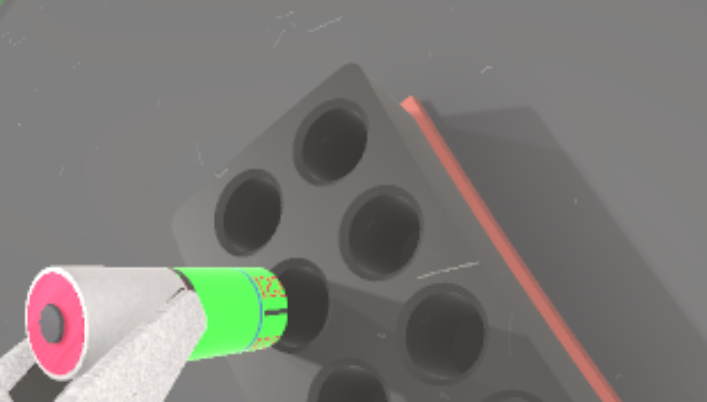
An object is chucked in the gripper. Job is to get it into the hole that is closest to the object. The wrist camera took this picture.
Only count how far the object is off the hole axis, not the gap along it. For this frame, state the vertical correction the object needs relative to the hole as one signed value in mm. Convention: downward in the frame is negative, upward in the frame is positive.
+3.3 mm
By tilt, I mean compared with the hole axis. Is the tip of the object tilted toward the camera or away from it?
away
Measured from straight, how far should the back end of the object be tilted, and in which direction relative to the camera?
2°, away from the camera
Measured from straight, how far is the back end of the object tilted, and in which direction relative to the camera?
2°, toward the camera
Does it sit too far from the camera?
Yes.
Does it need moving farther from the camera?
No.
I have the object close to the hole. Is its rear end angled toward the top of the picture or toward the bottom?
Bottom
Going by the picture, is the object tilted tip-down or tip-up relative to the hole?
tip-up
